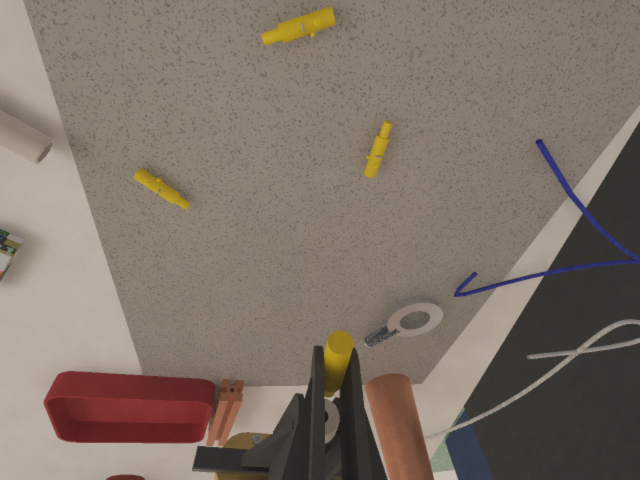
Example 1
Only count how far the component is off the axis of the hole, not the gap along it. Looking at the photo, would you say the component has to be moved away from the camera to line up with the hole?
No

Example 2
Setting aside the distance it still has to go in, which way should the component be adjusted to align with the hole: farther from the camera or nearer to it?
Nearer

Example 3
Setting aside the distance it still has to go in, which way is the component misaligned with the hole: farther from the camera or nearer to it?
Farther
